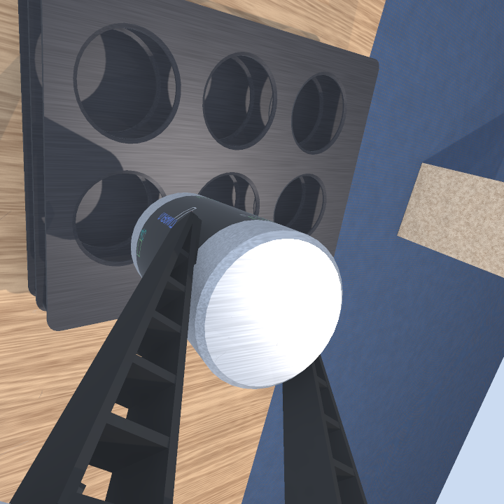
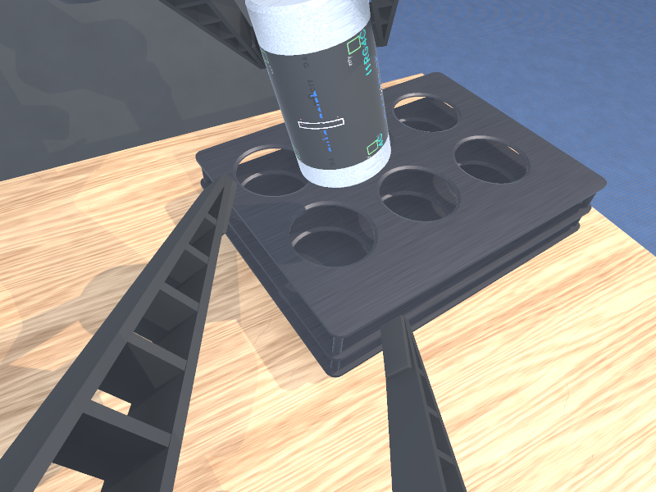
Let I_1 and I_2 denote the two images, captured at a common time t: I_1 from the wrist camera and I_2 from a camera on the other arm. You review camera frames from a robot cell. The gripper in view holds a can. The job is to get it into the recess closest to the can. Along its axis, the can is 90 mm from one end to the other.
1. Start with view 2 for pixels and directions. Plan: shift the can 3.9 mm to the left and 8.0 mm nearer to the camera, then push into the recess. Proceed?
No. Swing the can's rear end 14.9 deg to the right, pivoting on its leading end. Then make that move, and slide it straight in.
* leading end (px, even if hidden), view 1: (182, 243)
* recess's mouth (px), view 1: (124, 220)
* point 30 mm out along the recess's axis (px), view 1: (148, 238)
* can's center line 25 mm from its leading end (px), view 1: (200, 257)
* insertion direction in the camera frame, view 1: [-0.61, -0.36, 0.70]
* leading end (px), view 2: (345, 158)
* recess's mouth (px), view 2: (332, 232)
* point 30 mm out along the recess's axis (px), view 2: (335, 195)
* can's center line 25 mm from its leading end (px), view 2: (335, 119)
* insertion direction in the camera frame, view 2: [-0.05, 0.67, 0.75]
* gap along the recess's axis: 49.1 mm
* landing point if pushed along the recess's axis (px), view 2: (339, 223)
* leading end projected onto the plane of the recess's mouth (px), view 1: (138, 212)
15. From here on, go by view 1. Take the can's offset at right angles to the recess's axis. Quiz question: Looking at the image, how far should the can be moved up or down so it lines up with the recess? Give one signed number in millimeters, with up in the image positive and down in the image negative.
-2.2 mm
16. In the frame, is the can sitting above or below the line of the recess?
Above
